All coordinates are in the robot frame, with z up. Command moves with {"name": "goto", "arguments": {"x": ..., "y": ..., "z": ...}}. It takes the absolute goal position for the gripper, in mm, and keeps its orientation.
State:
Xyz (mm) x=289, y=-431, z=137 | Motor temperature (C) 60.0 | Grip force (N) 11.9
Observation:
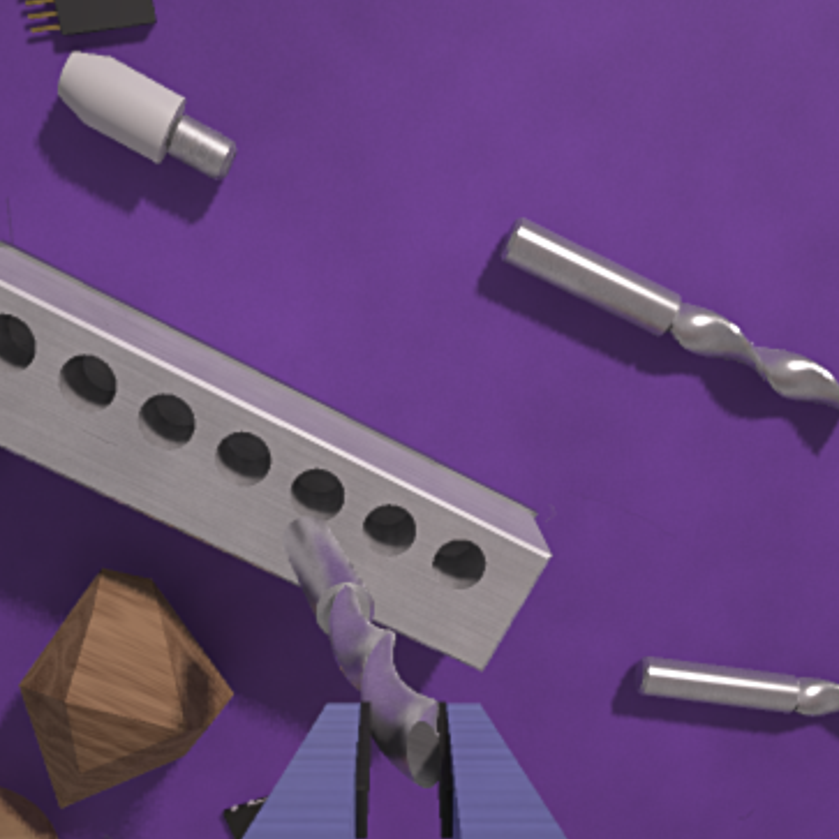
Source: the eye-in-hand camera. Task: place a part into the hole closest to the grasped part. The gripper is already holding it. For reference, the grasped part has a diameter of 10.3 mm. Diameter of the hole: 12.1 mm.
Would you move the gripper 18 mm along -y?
{"name": "goto", "arguments": {"x": 289, "y": -449, "z": 137}}
